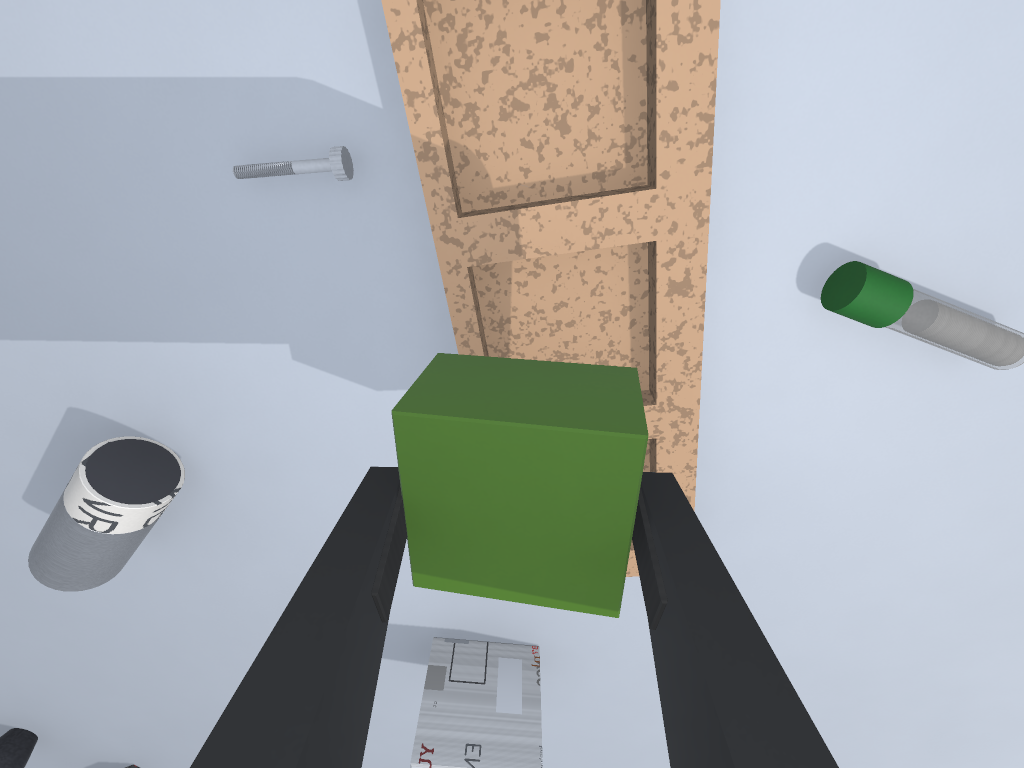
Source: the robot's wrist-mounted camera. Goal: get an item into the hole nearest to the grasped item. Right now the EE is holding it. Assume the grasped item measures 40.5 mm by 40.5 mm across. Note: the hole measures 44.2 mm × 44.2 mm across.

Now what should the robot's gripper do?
Swing the item's tail end 7.9° right and 3.0° to the far side, pivoting on its leading end. Turn it 8.4° counterclockwise, as seen from its tail end. Move the item 11 mm right and 13 mm to the near side. Then push it straight in.

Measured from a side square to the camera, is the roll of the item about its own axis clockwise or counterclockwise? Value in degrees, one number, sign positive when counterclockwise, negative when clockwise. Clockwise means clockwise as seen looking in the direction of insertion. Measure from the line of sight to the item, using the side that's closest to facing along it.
9.5

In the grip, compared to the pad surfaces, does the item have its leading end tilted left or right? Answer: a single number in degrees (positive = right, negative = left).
8.2
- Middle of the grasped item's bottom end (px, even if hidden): (532, 442)
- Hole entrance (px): (568, 340)
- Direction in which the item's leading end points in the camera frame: [0.17, -0.43, 0.89]

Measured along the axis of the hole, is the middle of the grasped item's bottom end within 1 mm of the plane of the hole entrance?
No
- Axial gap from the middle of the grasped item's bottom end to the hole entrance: 25 mm
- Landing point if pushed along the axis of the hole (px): (530, 387)
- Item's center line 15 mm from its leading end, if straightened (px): (533, 488)
